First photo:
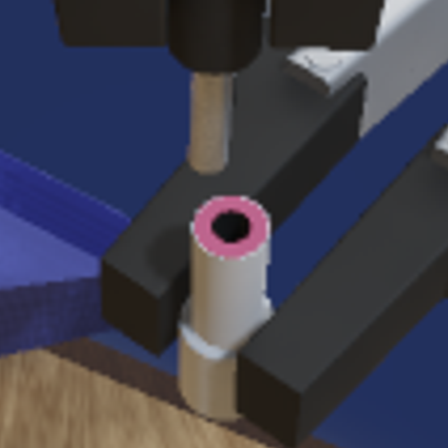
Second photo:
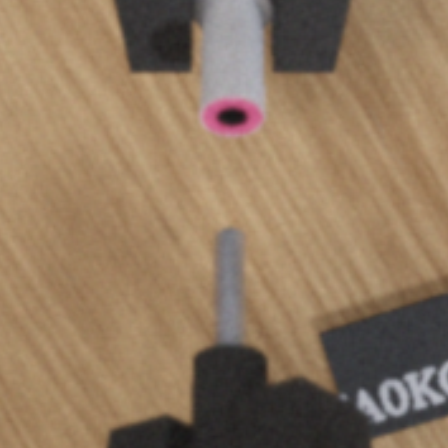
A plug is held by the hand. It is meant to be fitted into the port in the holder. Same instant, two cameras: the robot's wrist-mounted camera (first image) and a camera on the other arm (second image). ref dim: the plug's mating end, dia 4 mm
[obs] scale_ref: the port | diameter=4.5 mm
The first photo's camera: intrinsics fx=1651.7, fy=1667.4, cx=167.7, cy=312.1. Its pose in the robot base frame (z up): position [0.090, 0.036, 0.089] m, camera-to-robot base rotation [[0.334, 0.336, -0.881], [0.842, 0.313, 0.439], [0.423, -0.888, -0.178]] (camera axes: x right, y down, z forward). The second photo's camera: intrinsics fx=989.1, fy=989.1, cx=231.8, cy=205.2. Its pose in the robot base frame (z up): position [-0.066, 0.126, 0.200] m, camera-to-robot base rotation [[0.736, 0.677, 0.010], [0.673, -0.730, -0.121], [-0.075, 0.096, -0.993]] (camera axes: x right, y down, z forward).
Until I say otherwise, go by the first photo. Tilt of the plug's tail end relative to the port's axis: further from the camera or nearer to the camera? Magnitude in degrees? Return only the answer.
Further, 1.1°

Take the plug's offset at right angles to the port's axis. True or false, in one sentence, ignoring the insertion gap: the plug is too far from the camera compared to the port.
False, it is not too far from the camera.
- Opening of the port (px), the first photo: (231, 226)
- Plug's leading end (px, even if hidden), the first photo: (208, 162)
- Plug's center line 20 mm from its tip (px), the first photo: (215, 24)
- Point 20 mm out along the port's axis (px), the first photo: (236, 110)
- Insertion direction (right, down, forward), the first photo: [0.01, 0.54, 0.84]
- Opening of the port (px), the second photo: (232, 116)
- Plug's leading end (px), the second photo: (229, 233)
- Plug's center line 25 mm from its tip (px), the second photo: (230, 416)
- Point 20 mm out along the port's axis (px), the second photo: (232, 245)
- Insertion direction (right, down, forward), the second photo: [0.00, -0.84, 0.55]
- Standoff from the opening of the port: 16 mm
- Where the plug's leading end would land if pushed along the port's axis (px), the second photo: (230, 135)
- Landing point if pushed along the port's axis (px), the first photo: (206, 249)

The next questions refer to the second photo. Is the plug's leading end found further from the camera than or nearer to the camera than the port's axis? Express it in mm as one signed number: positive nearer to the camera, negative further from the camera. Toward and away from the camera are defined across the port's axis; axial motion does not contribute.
-4

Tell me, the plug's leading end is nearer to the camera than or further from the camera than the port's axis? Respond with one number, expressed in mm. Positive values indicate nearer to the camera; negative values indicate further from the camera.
-4
